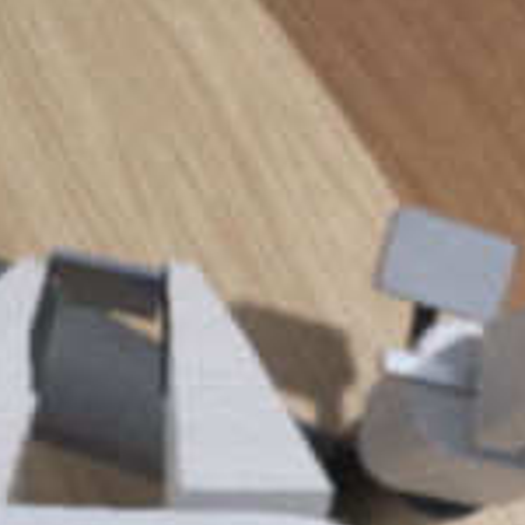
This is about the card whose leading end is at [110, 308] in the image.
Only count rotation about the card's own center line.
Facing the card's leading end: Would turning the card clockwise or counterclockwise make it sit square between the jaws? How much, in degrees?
11° clockwise

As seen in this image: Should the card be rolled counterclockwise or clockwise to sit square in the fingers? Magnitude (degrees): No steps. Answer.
11° counterclockwise
